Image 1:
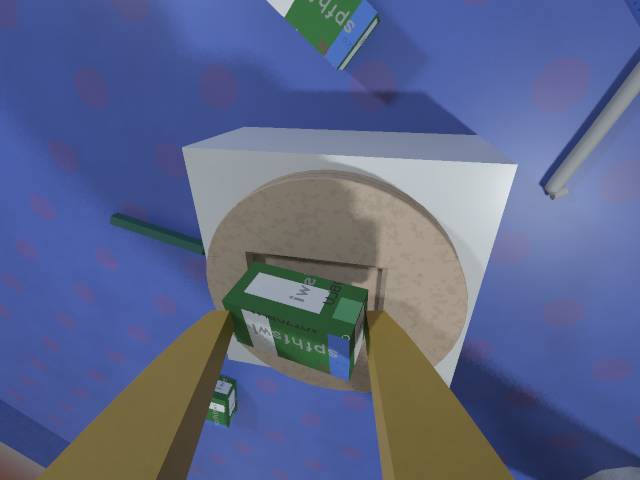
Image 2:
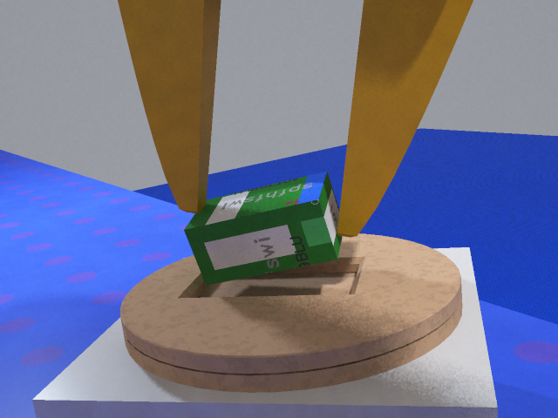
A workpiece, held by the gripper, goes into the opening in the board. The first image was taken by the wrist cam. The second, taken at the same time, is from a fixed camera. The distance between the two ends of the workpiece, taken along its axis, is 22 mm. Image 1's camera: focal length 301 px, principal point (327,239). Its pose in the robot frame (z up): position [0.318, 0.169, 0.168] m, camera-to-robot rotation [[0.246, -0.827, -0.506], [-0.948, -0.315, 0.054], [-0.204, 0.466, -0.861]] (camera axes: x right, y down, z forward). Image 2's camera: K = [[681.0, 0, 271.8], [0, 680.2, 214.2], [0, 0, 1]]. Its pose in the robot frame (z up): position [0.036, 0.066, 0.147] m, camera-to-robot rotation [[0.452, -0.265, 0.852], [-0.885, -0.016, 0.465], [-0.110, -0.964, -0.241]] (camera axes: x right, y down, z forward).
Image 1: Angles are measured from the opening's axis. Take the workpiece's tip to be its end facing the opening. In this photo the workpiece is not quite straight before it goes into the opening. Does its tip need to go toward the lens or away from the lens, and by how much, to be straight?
Away from the lens, 12°
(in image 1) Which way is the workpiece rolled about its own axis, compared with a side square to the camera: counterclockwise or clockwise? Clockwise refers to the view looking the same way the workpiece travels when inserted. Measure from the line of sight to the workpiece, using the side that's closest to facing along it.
Counterclockwise
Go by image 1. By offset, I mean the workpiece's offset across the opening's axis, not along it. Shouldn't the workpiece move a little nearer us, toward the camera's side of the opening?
No
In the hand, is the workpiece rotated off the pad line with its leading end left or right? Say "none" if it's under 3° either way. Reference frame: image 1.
Right
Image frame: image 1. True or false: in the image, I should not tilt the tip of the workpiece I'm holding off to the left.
False
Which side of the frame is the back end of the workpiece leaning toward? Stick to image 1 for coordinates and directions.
Left
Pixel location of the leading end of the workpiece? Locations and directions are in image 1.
(310,296)
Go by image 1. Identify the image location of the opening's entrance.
(314,295)
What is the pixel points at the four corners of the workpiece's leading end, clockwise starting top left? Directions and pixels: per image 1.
(255,261), (368,289), (366,331), (265,301)
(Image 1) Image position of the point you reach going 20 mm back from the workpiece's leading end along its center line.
(287,336)
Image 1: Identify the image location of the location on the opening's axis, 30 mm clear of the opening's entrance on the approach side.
(293,350)
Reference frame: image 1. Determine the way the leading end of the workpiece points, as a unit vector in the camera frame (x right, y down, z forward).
[0.37, -0.58, 0.73]
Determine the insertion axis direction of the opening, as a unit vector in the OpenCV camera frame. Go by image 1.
[0.20, -0.47, 0.86]
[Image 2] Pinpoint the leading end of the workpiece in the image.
(276,255)
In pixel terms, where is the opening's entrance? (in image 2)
(275,276)
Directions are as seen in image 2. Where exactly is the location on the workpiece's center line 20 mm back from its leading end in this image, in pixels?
(258,204)
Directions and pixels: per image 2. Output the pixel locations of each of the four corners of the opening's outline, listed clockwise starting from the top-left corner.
(214,263), (359,258), (349,291), (185,295)
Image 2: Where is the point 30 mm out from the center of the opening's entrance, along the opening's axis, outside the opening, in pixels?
(265,192)
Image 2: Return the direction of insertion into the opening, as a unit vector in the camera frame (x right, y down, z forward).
[0.11, 0.96, 0.24]
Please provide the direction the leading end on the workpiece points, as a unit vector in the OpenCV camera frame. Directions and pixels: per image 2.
[0.31, 0.88, 0.35]
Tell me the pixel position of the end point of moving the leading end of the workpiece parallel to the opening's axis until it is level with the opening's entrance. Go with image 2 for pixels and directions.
(278,272)
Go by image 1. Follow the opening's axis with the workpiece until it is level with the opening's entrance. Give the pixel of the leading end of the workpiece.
(314,287)
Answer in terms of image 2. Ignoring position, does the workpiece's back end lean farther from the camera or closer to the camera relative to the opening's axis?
Closer
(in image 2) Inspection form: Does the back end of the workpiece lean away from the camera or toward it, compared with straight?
The back end leans 7° toward the camera.
